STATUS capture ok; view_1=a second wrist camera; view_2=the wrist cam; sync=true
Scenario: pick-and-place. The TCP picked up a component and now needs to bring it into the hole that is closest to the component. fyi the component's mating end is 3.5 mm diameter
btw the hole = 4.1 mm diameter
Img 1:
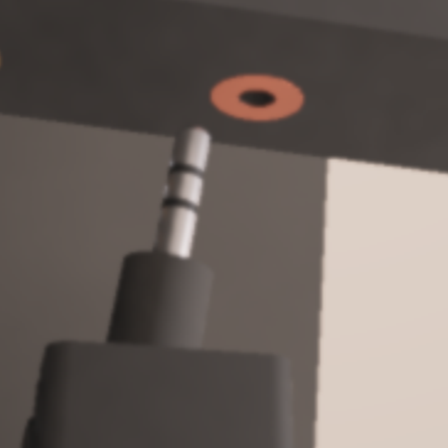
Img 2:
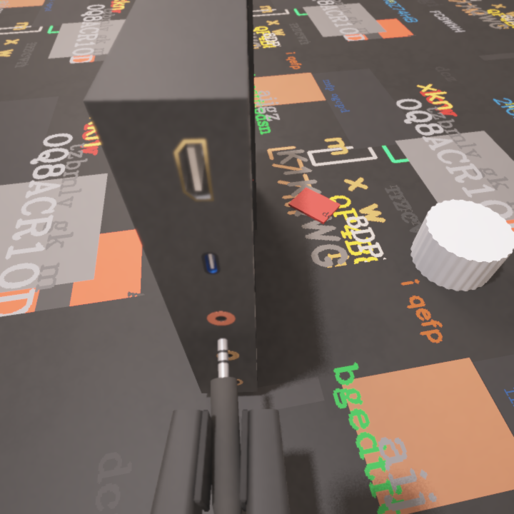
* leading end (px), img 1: [193, 131]
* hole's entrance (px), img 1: [257, 98]
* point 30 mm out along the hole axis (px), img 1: [242, 399]
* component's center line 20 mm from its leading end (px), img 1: [155, 332]
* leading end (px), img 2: [222, 339]
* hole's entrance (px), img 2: [221, 318]
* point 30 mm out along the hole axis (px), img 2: [217, 410]
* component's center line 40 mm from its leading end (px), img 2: [226, 472]
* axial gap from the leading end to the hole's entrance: 4.7 mm
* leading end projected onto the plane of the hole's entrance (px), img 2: [223, 327]
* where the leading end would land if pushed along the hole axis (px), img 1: [197, 90]
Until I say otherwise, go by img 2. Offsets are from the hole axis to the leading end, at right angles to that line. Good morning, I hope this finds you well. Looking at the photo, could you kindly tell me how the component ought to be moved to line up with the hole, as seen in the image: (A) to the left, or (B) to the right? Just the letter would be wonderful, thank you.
A
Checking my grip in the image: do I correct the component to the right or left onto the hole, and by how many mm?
Left, 0.7 mm
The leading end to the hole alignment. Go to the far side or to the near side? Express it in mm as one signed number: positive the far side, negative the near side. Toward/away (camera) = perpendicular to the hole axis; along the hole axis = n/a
-6.3
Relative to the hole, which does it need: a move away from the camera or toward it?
toward
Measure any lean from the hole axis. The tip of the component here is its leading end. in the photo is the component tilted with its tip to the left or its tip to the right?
left
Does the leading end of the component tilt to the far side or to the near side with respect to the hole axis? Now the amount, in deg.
near side, 5 degrees
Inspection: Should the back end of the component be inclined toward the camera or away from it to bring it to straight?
The back end should be inclined 5° toward the camera.
